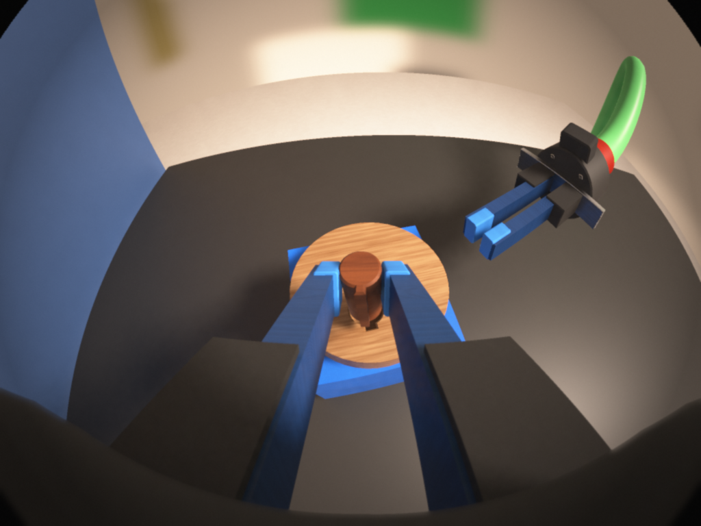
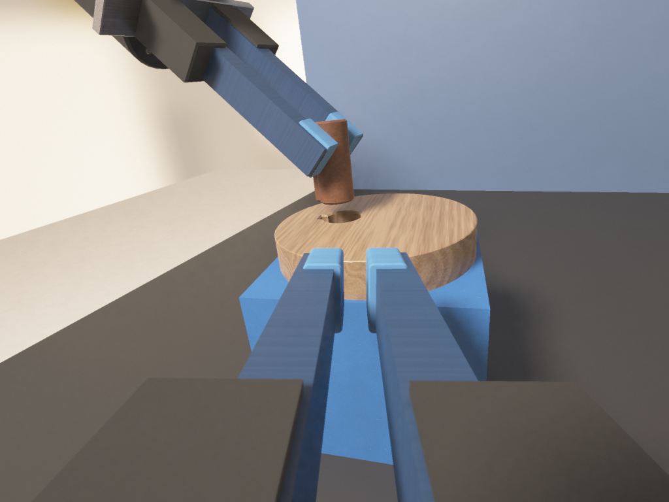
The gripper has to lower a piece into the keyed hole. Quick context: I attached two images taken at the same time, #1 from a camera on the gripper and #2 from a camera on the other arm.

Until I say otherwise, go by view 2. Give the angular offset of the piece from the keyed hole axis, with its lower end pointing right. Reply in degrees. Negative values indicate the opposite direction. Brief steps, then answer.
Lower end at x=337, y=201
30 mm back along its center line: x=331, y=146
If it were straight, that would be at x=331, y=147
The difference has a component of 0.1 px right
At about 1.85 px/mm, that's 0.1 / 1.85 = 0.1 mm
Its top leans asin(0.1 / 30) = 0° that way
So: 0

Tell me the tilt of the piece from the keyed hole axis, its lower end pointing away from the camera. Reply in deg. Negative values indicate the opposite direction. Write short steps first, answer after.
If it were straight, the piece would be seen about 75° from end-on
It's seen about 78° from end-on
Its top leans 78 - 75 = 3° away from the camera, so its lower end points towards the camera
So: -3

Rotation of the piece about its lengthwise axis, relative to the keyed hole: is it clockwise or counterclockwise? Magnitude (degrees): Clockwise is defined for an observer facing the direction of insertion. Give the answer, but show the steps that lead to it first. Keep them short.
Across its lower end, its midline runs from x=322, y=201 to x=353, y=201
Matched to the keyed hole, that would run from x=320, y=201 to x=354, y=200
So it's rolled about 13° clockwise
So: Clockwise, 13°

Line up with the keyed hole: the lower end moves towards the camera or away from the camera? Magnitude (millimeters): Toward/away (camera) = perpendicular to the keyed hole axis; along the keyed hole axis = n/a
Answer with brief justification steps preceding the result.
View 2: lower end at x=337, y=201, keyed hole at x=342, y=216
View 1: lower end at x=365, y=306, keyed hole at x=366, y=309
Let g be the gap along the axis, d the offset away from view 2's camera, and s the offset to the right in view 2
s ≈ -2.0 mm
In view 2 it looks 8.9 mm out along the axis: 0.95 g + 0.3 d = 8.9
In view 1 it looks -0.6 mm across the axis (right is positive): -0.87 d - 0.5 s = -0.6
Solving: g = 8.8 mm, d = 1.8 mm
So: Towards, 1.8 mm

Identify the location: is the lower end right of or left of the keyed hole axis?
Left

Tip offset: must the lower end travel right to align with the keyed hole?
Yes

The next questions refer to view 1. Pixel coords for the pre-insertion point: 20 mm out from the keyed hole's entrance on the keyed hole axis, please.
x=366, y=294

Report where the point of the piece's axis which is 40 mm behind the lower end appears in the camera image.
x=360, y=271

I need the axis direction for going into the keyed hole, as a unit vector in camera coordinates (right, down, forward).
[0.06, 0.57, 0.82]

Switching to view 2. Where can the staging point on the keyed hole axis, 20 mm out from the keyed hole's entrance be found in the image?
x=338, y=182

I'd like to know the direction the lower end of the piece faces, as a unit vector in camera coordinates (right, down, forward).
[0.11, 0.94, 0.33]

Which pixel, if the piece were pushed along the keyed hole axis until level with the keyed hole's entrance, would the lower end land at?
x=339, y=216

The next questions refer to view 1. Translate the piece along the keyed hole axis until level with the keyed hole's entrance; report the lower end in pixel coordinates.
x=365, y=312

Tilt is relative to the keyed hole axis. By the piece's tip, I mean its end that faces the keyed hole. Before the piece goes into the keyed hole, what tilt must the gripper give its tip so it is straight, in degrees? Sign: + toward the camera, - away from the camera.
+2°
